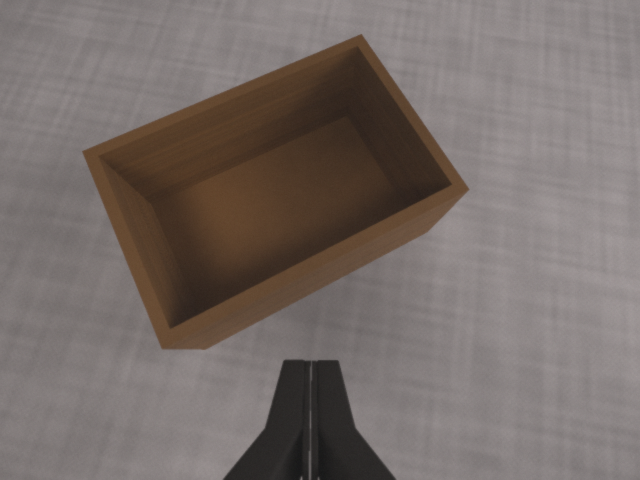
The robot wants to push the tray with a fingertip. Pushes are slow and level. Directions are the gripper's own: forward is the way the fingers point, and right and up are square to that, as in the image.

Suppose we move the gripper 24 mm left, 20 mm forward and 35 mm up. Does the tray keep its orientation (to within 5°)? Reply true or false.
false
